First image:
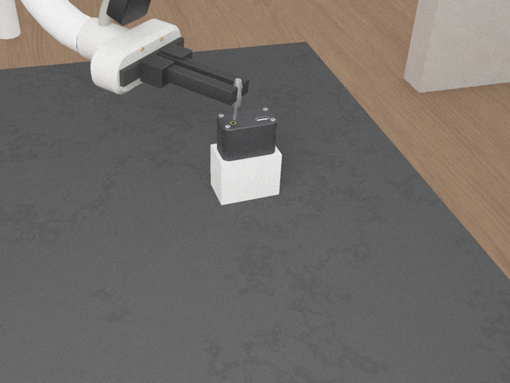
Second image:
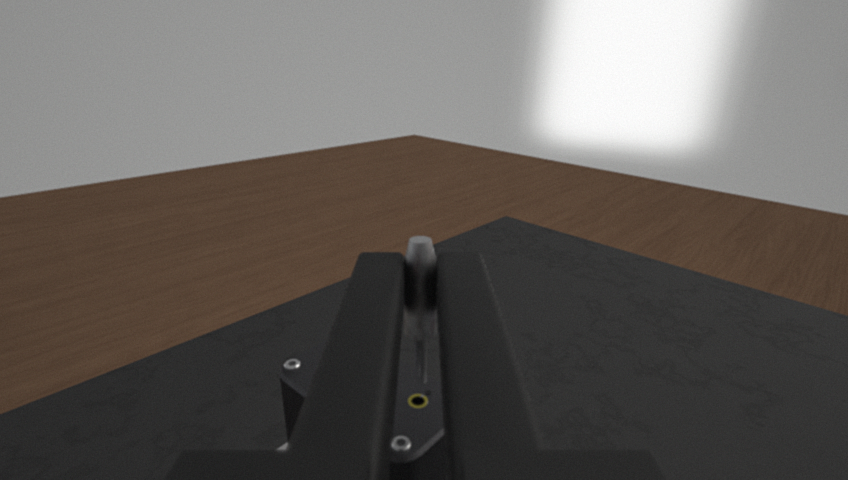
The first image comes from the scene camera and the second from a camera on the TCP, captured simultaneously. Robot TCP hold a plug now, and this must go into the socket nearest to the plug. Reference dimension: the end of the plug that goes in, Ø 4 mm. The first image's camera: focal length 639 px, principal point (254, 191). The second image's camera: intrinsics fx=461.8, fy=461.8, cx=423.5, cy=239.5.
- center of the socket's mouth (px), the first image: (233, 122)
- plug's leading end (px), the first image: (234, 119)
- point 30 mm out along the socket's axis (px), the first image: (233, 98)
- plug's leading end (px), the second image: (420, 382)
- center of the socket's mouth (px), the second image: (418, 400)
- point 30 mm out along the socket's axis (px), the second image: (419, 319)
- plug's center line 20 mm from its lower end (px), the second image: (420, 326)
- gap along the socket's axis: 5.5 mm
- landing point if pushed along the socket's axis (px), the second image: (420, 396)
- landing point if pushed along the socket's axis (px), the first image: (234, 123)
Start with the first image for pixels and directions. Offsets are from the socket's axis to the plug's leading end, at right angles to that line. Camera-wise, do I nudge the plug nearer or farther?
farther
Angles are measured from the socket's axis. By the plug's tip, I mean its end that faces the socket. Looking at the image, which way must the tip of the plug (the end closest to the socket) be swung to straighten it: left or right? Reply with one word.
right
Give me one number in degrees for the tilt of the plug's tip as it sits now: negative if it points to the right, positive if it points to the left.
+3°
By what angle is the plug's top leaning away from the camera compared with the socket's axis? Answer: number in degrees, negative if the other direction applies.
-1
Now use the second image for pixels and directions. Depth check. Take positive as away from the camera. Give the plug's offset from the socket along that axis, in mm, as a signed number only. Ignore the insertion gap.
+2.2
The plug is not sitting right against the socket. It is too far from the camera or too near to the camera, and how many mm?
Too far from the camera, by 2.2 mm.
